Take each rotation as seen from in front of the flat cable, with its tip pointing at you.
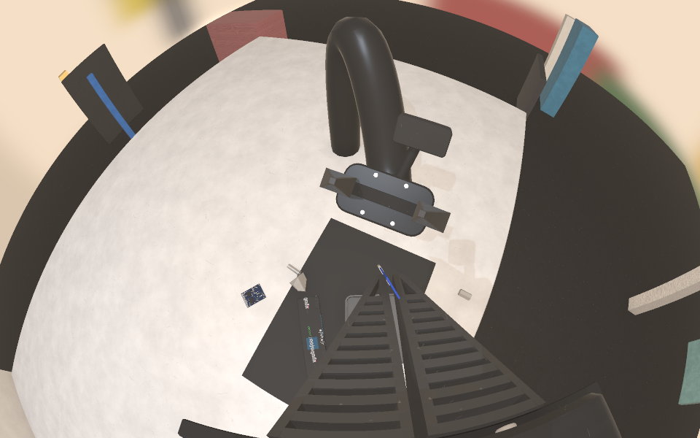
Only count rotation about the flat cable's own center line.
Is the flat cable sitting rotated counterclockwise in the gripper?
No
